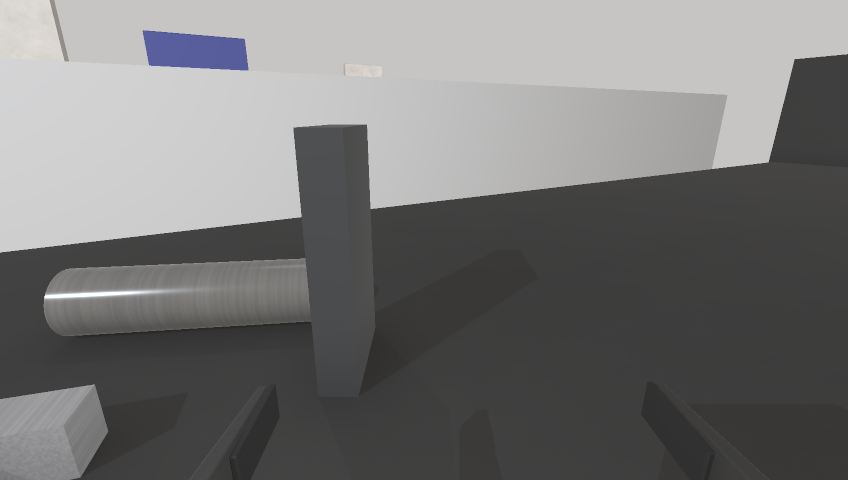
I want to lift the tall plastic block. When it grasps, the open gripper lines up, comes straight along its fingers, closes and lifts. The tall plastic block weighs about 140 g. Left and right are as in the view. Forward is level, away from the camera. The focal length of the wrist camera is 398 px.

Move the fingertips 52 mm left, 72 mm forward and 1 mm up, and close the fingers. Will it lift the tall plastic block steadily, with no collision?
No.

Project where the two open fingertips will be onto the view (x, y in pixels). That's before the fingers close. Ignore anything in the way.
[214, 281] and [429, 280]
